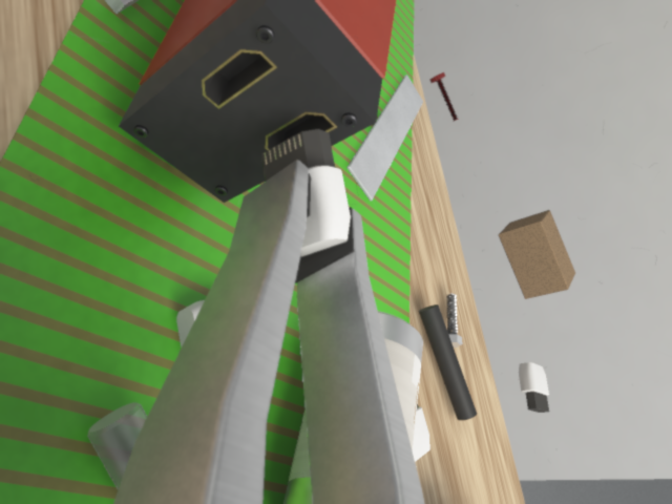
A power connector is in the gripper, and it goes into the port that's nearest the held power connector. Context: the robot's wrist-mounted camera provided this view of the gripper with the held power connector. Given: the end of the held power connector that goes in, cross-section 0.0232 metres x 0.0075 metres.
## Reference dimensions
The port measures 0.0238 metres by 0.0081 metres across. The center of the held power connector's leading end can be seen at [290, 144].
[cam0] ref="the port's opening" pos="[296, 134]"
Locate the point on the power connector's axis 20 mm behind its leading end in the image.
[301, 210]
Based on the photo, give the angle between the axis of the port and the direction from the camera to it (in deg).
45
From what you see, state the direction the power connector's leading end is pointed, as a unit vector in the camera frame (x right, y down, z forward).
[-0.17, -0.97, 0.19]
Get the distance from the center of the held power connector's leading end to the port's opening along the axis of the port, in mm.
8.1
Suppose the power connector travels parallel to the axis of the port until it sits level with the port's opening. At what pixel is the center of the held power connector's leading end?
[295, 125]
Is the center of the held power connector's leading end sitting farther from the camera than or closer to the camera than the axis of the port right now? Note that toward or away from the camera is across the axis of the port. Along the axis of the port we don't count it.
Closer
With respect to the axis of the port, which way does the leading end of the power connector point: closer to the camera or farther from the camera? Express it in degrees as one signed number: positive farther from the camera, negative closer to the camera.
-19
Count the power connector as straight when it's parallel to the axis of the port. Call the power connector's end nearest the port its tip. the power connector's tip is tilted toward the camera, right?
yes
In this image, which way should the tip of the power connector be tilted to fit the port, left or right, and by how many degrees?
Right, 23 degrees
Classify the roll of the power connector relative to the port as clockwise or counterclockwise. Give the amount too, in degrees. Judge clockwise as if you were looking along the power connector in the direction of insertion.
1° clockwise
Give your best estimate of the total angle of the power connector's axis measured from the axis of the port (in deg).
29
